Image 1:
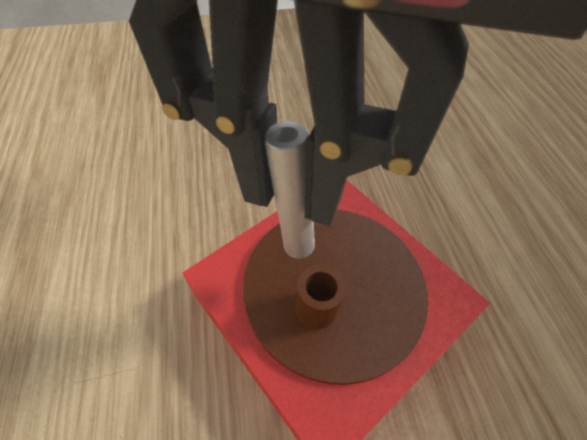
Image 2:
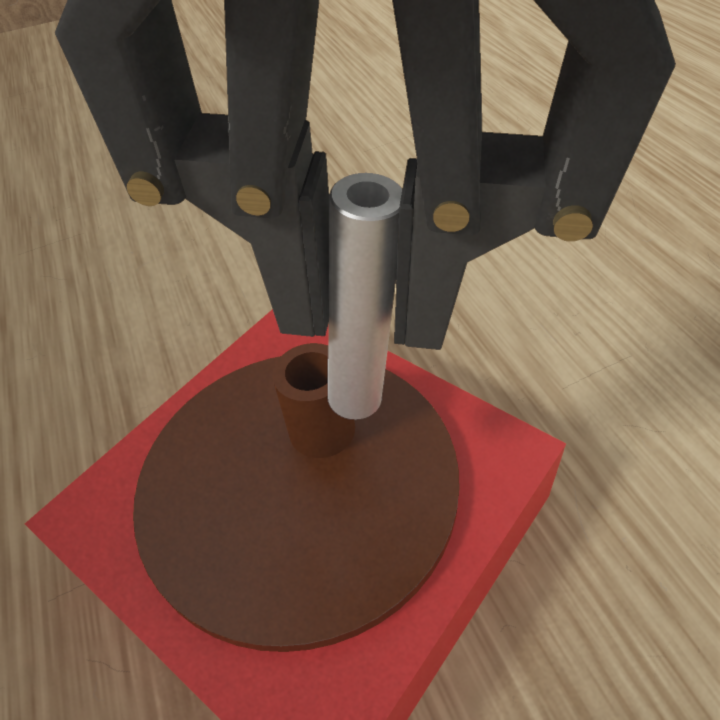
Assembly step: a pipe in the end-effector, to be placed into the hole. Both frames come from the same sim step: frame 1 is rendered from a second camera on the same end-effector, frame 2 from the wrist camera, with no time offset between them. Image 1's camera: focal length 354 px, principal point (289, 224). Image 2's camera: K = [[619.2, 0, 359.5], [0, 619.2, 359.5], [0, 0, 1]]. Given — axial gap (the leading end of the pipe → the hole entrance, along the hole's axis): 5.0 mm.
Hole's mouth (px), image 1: (321, 286)
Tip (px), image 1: (299, 245)
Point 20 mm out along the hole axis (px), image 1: (327, 260)
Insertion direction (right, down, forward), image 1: [-0.02, 0.54, 0.84]
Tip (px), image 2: (354, 396)
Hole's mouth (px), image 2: (309, 370)
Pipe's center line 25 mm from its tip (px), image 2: (360, 315)
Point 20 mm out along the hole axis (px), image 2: (296, 308)
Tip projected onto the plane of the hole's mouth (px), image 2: (356, 410)
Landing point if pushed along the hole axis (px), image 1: (298, 251)
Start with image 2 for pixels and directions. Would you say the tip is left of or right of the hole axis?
Right
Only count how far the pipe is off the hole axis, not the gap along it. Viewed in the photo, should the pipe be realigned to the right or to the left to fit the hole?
Left
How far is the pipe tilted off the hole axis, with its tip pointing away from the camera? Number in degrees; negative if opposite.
+3
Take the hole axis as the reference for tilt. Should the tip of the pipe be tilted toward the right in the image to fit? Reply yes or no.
yes
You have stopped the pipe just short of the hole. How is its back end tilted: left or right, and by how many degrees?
Right, 6°
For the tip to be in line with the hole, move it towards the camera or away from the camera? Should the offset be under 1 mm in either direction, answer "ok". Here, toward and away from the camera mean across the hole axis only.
Away
